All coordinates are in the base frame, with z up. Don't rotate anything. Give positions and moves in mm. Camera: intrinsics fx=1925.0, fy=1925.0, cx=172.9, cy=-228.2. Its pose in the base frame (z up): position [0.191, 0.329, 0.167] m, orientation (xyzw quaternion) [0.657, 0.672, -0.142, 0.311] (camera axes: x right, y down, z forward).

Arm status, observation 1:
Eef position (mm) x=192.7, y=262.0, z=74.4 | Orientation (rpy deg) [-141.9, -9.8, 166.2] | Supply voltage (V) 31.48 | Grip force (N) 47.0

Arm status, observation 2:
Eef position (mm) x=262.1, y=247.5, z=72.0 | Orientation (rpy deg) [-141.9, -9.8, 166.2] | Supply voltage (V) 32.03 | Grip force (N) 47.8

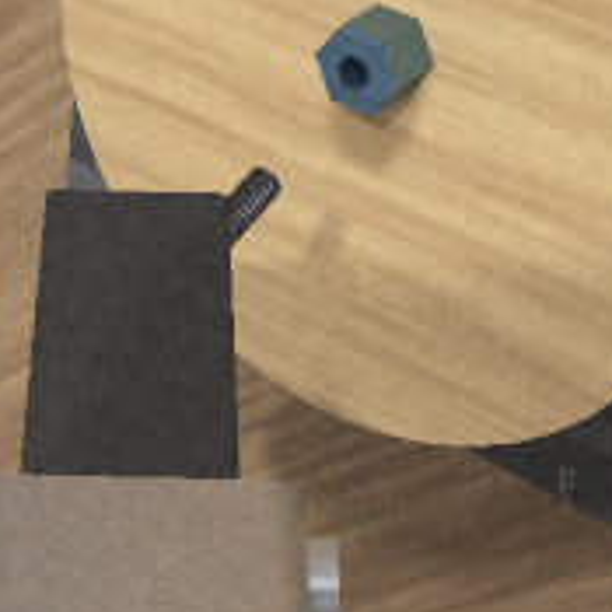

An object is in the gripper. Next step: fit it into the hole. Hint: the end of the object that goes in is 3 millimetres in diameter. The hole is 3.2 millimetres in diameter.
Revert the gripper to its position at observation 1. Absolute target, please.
x=192.7, y=262.0, z=74.4
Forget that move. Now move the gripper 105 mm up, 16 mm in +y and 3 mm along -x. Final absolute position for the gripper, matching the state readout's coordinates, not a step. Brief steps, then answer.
Now at x=262.1, y=247.5, z=72.0
Move by x=-3.0, y=16.0, z=105.0
x: 262.1 - 3.0 = 259.1
y: 247.5 + 16.0 = 263.5
z: 72.0 + 105.0 = 177.0
So: x=259.1, y=263.5, z=177.0
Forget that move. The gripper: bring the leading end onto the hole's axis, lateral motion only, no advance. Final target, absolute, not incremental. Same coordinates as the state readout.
x=261.3, y=242.9, z=72.0
